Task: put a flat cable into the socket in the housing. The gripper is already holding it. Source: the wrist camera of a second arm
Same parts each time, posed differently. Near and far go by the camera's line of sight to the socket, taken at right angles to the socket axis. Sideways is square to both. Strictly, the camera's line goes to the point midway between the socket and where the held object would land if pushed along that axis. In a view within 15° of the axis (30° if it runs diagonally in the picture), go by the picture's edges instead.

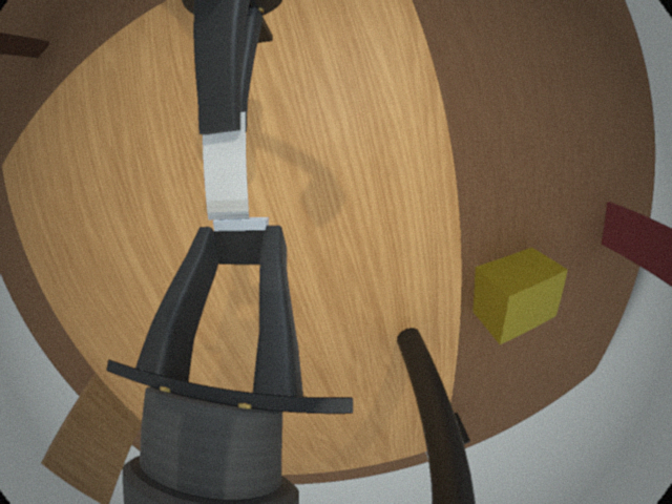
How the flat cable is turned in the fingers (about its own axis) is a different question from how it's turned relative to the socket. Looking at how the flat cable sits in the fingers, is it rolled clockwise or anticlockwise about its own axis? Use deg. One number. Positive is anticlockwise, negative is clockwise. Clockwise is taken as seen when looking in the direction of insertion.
0

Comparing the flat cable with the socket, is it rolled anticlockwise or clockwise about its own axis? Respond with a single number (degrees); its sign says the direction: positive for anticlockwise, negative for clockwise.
0

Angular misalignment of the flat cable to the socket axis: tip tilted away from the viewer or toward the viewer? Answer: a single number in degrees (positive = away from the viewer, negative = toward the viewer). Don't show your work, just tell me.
0

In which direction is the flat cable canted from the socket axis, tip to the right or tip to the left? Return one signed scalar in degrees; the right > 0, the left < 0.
0
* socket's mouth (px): [240, 219]

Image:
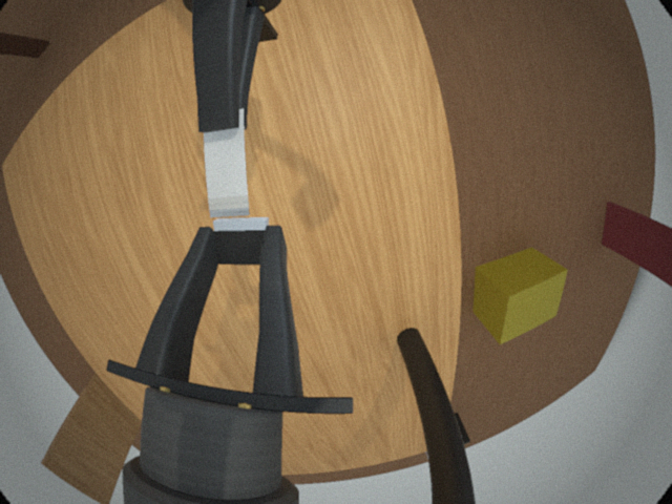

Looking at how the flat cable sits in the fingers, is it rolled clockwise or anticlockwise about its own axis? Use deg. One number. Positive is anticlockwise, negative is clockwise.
-1

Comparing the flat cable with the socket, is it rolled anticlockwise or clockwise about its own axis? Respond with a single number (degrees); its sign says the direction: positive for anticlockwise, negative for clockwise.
-6

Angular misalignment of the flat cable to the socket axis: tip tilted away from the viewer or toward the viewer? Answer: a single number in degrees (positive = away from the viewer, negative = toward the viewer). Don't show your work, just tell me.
-3

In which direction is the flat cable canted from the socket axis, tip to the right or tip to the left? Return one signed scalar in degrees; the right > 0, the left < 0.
1
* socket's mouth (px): [240, 219]

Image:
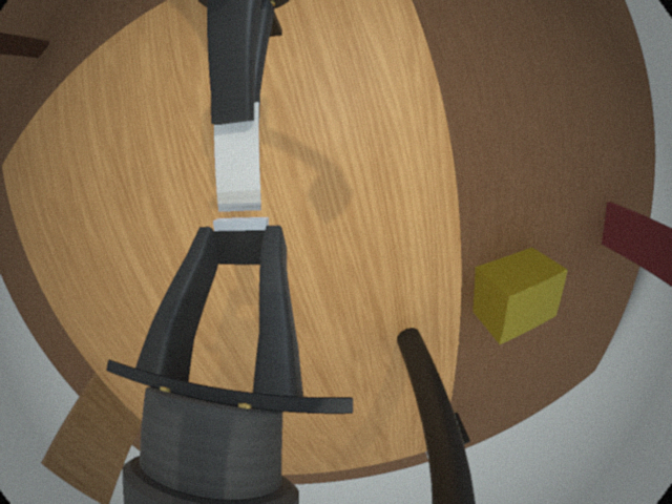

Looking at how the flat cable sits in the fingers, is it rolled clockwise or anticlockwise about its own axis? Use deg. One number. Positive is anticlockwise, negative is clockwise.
0

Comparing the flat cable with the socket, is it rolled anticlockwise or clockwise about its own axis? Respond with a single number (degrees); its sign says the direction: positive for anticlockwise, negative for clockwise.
0

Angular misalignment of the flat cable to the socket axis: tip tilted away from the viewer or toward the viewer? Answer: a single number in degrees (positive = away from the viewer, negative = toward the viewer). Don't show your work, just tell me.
0

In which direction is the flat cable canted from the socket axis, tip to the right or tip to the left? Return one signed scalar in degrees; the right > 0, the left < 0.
0
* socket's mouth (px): [240, 219]

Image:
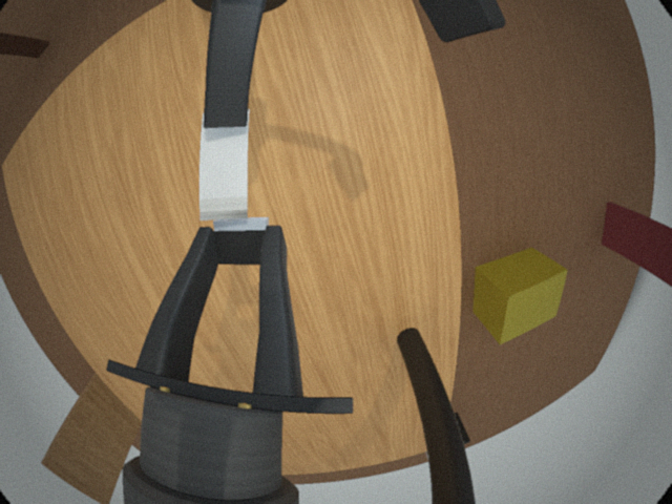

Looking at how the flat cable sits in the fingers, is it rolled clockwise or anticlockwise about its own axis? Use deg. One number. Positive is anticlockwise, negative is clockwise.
-14

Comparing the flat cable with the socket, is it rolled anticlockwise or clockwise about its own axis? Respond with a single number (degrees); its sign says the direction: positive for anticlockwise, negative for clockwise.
13

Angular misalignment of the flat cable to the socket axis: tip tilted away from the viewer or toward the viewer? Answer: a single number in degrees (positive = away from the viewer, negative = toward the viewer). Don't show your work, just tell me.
-10

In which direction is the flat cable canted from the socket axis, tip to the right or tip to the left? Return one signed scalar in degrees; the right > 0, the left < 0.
-4
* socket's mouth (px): [240, 219]
